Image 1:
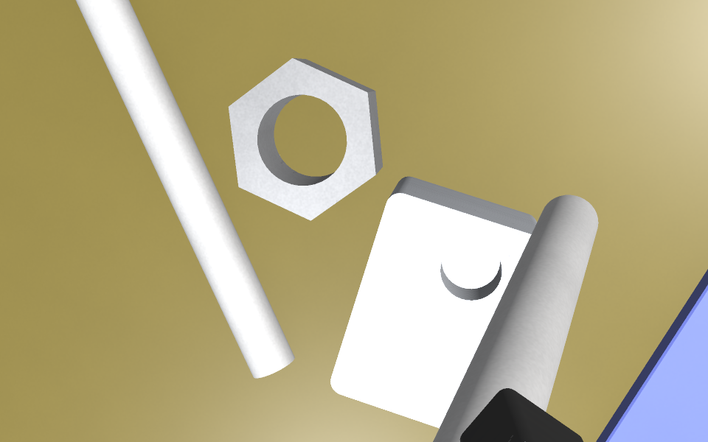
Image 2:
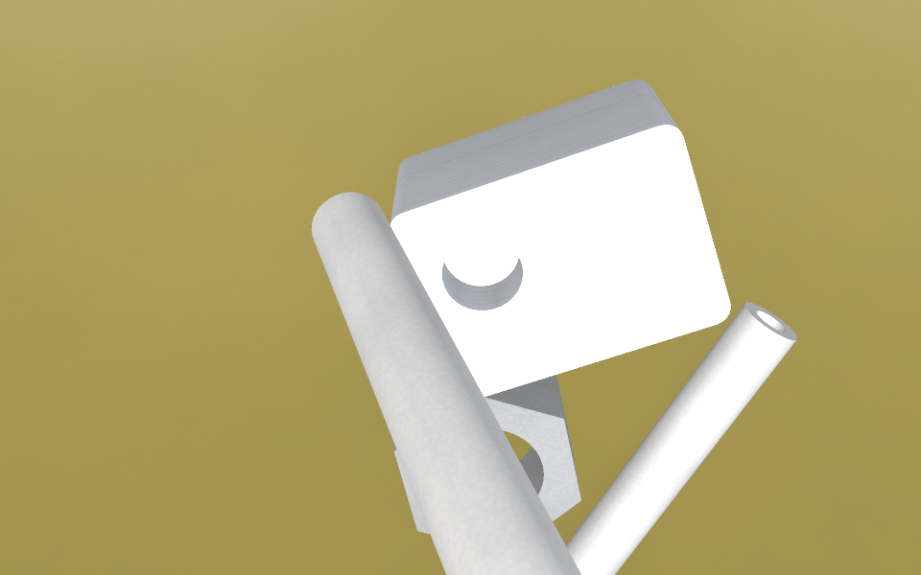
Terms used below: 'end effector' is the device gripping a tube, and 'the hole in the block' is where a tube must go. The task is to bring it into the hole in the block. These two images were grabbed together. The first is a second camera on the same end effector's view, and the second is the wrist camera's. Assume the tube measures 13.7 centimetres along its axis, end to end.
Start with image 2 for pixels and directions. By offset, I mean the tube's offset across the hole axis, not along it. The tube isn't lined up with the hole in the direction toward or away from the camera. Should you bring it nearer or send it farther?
Farther

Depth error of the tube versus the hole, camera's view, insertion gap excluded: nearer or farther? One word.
nearer

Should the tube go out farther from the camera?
Yes

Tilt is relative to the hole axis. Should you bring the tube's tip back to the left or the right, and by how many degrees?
The right, 16.6°

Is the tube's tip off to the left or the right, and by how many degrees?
The left, 16.6°

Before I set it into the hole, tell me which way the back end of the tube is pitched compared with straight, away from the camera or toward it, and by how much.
Away from the camera by 3.1°

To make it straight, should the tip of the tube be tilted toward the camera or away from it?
The tip should be tilted 3.1° away from the camera.

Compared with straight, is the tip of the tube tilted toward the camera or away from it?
The tip is tilted 3.1° toward the camera.

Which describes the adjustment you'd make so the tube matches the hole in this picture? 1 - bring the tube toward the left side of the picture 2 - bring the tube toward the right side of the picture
2
